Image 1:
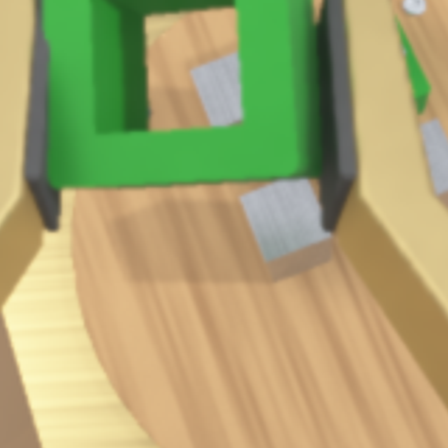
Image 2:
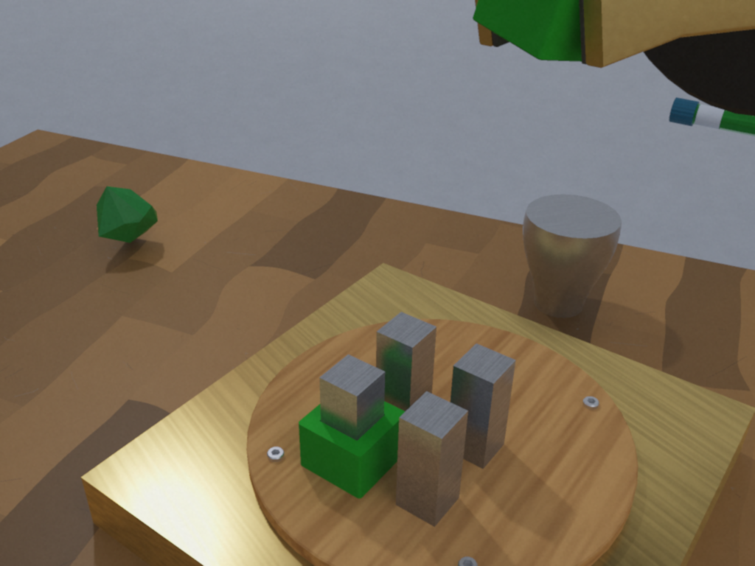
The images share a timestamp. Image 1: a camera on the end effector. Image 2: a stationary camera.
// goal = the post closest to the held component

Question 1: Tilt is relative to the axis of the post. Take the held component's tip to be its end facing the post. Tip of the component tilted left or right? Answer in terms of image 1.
Right
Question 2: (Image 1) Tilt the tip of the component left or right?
Left
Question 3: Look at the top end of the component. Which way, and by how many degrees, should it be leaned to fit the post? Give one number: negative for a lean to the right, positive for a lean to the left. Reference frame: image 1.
-8°
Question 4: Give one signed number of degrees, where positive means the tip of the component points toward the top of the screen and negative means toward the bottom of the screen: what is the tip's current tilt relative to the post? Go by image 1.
11
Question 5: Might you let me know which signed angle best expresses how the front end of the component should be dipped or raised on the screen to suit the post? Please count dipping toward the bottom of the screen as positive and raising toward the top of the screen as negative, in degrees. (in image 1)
+11°
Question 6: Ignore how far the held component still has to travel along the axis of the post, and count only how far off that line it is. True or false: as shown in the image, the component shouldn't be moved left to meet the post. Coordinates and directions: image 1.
True
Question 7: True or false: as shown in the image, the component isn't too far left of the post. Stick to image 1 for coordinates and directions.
False
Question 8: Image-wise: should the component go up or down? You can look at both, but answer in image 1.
Up
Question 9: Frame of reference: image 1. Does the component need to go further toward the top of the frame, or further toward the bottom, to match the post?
Further toward the top
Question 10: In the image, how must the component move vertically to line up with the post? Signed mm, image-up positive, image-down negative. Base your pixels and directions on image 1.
+1.2 mm
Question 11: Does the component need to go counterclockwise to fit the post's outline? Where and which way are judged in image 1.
Yes
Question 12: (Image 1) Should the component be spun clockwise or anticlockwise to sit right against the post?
anticlockwise
